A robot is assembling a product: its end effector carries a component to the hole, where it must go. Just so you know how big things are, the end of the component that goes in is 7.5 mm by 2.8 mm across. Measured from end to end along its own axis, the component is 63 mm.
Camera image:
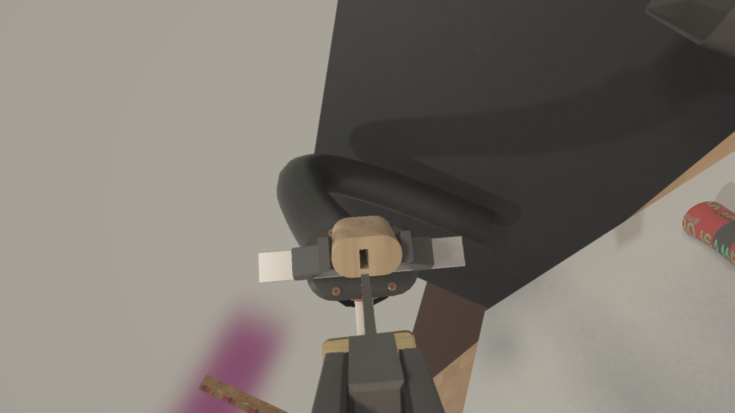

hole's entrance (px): [364, 259]

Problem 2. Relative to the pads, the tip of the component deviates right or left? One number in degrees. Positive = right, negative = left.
-2
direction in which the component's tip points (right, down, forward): [-0.04, -0.17, 0.98]

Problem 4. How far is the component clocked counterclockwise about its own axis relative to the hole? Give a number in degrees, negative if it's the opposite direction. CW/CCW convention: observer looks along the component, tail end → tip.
0
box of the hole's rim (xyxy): [359, 248, 369, 269]

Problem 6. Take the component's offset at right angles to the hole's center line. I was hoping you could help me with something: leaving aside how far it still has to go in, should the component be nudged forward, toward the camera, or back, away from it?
forward

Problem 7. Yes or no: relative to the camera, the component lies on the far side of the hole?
Yes
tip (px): [365, 284]
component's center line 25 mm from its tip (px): [368, 317]
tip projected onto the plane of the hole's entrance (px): [361, 263]

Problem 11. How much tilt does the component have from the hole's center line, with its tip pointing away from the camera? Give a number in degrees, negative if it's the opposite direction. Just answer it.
3

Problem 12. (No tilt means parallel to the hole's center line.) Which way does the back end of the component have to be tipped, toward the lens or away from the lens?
Away from the lens
